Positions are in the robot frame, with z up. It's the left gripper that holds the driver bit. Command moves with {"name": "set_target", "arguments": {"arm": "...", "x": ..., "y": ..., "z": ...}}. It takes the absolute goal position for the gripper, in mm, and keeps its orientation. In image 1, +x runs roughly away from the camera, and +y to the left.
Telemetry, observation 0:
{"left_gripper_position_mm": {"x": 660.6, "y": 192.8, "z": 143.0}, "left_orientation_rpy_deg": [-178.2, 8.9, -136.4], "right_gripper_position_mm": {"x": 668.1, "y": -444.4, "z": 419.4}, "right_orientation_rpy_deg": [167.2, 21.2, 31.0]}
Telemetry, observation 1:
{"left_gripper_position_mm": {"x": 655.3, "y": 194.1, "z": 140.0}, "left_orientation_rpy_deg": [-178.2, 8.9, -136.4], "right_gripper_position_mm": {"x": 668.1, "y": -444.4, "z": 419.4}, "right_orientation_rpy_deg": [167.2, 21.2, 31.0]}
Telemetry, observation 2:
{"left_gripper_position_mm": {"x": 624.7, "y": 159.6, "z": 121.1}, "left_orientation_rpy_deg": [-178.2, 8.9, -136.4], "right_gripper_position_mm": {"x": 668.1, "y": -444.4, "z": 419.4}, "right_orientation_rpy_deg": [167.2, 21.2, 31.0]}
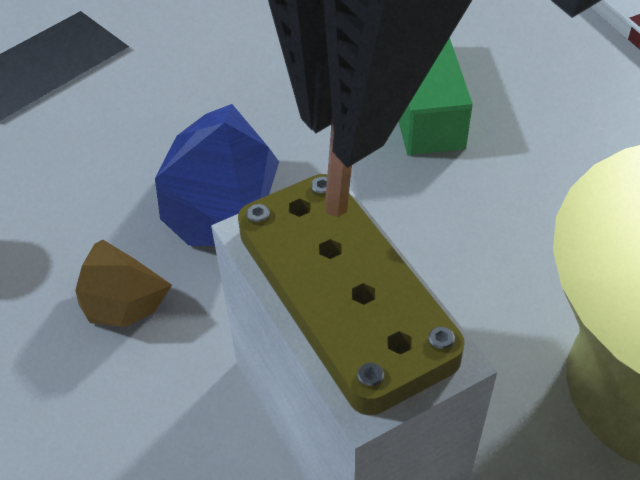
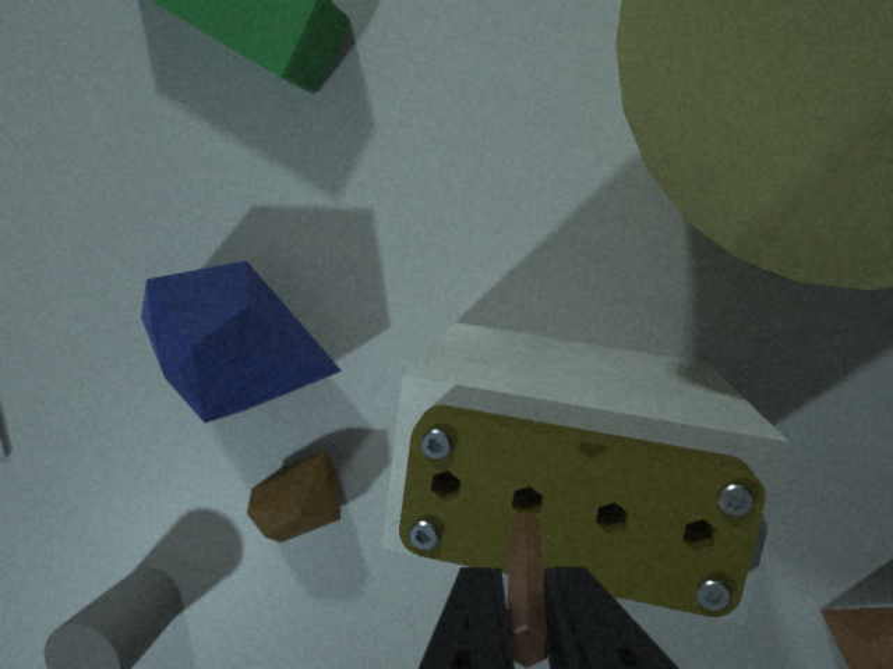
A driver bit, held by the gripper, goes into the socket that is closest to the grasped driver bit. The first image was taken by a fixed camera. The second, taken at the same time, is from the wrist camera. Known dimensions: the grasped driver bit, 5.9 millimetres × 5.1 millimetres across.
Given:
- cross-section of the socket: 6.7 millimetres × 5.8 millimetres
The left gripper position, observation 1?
{"x": 655.3, "y": 194.1, "z": 140.0}
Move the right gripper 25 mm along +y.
{"name": "set_target", "arguments": {"arm": "right", "x": 668.1, "y": -419.4, "z": 419.4}}
